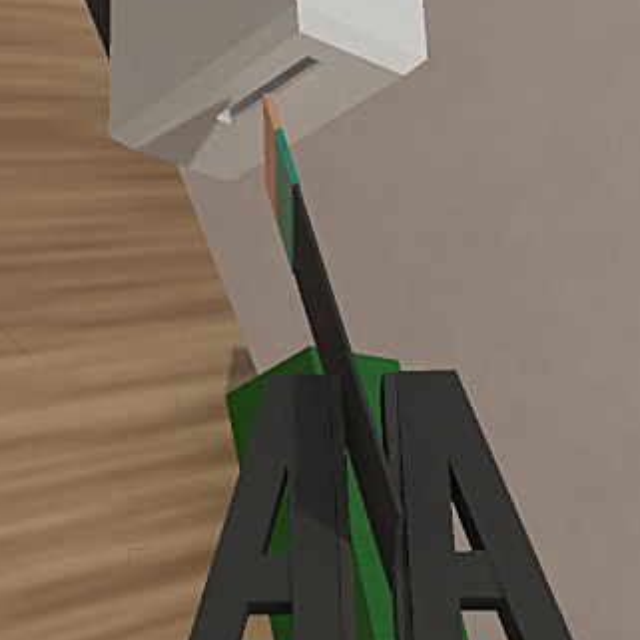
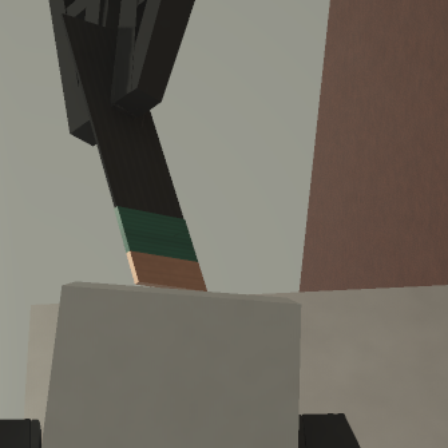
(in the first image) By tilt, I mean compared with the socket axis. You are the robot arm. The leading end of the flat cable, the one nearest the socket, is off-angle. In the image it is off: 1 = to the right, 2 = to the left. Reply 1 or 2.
2

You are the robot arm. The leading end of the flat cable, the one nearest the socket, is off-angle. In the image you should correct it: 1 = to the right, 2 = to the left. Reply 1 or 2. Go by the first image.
1

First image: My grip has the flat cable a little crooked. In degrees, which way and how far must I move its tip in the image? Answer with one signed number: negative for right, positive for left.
-11.3°

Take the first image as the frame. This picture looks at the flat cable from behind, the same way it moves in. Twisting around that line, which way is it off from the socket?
Counterclockwise.

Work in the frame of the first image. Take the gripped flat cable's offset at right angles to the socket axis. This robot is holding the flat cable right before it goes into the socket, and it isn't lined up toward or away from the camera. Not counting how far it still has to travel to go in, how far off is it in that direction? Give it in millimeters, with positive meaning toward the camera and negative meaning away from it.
-2.9 mm

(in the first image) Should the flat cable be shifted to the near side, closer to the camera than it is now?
Yes

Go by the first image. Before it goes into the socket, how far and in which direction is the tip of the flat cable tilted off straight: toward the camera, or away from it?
15.2° away from the camera

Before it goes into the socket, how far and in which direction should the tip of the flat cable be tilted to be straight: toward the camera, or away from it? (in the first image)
15.2° toward the camera
